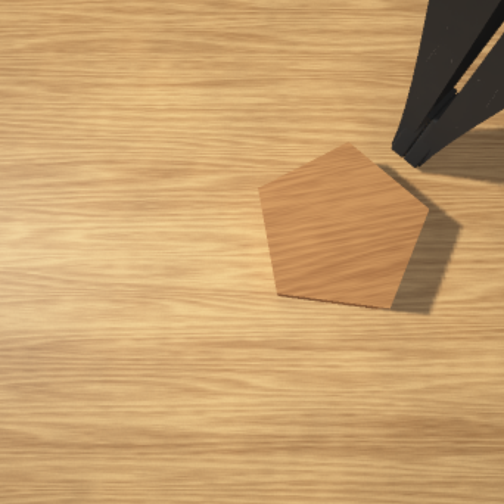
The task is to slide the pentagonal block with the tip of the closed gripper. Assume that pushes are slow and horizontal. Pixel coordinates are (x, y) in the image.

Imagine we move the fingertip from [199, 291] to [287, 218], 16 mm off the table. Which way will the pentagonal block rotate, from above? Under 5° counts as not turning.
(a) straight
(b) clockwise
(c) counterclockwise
b
